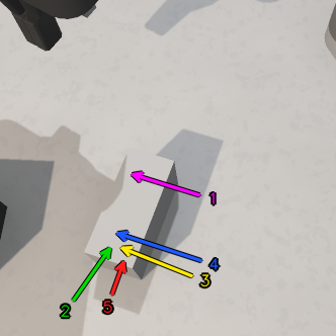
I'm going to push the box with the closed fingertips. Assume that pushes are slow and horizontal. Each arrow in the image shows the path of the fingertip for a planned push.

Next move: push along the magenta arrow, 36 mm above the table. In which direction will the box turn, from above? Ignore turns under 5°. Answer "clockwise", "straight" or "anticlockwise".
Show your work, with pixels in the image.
The push goes from (199, 195) to (133, 174).
In the image, it goes mostly left.
The center of mass is at (135, 214). Projected to the push's height, it's at (132, 208).
The push's line passes above the center of mass.
Pushing left, above the center of mass, turns it counterclockwise.
Answer: anticlockwise
